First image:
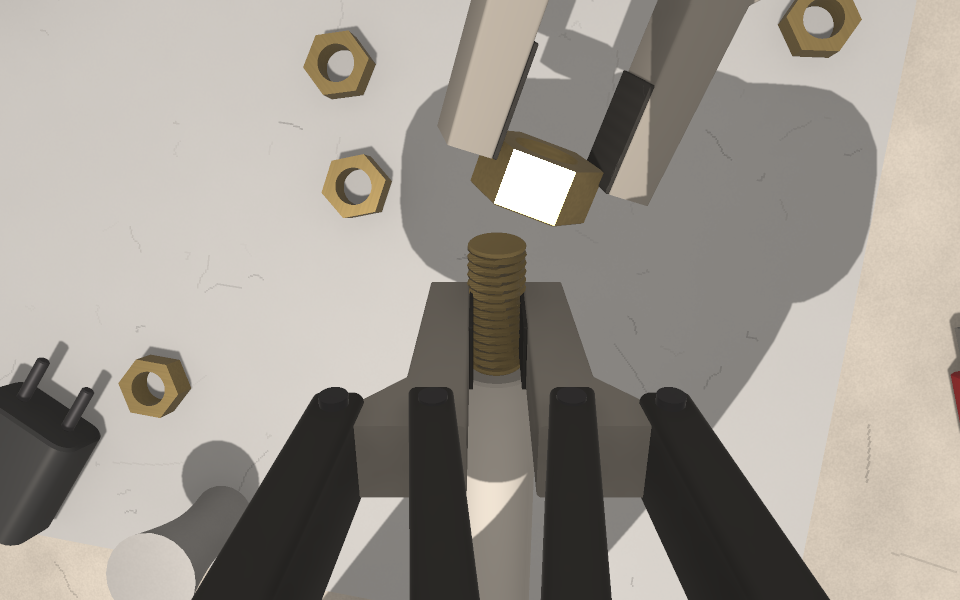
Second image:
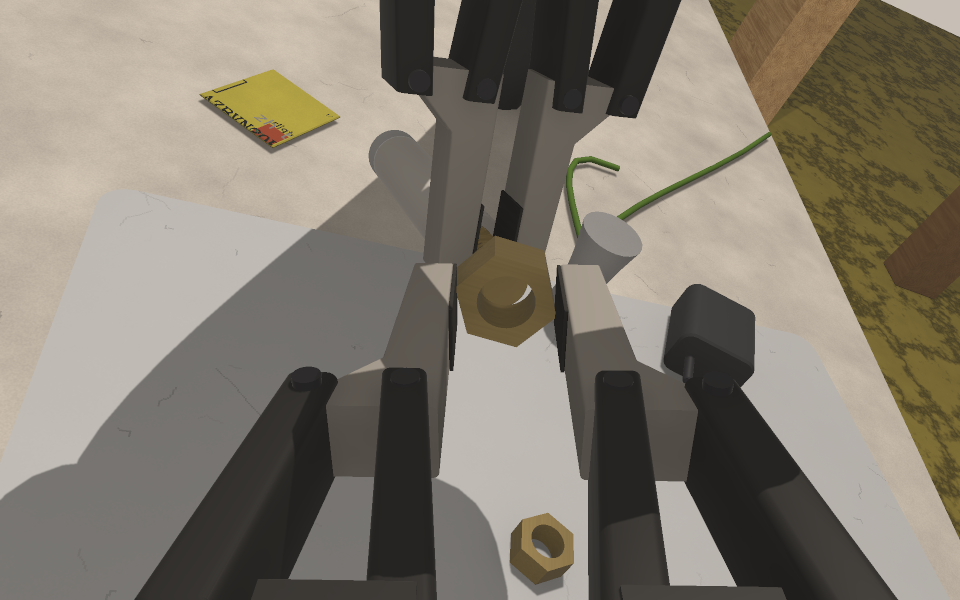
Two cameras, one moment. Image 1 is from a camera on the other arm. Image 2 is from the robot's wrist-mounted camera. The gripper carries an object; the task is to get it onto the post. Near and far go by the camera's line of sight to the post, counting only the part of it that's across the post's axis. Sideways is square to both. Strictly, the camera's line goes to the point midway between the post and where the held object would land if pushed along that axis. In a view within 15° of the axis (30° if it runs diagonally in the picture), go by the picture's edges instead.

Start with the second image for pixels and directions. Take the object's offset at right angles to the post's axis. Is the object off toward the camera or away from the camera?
toward the camera

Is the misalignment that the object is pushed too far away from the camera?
No

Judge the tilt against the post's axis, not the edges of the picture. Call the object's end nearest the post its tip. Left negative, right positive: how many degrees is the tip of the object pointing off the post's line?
16.6°

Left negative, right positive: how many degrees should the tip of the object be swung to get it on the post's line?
-16.6°
